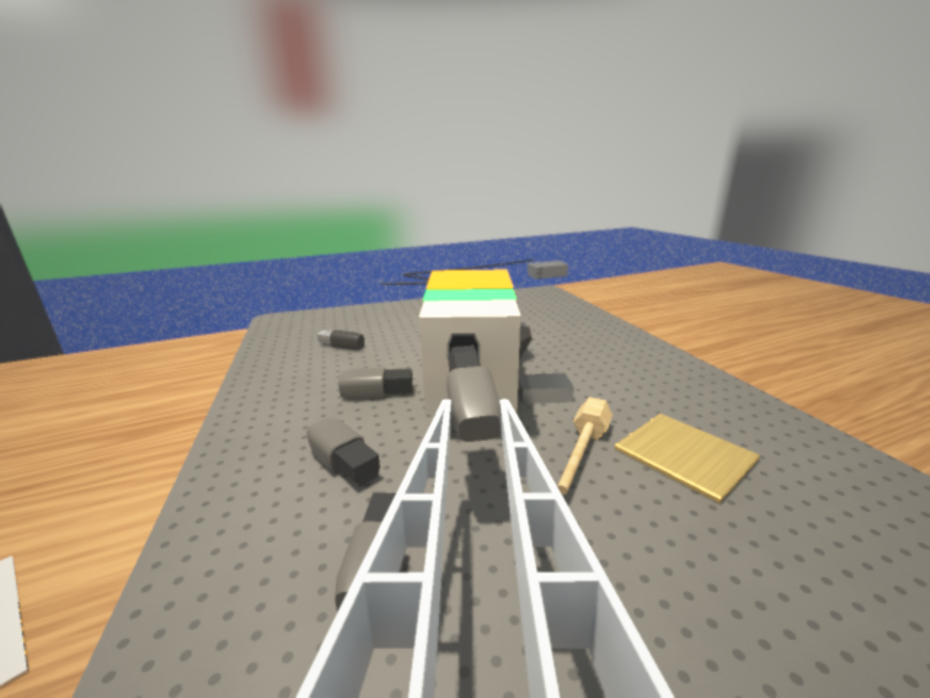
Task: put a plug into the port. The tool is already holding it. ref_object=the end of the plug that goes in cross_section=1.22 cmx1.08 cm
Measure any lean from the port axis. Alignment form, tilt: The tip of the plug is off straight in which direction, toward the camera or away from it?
The tip is off straight by 13° toward the camera.
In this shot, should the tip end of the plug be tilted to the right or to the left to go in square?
It should be tilted to the right.
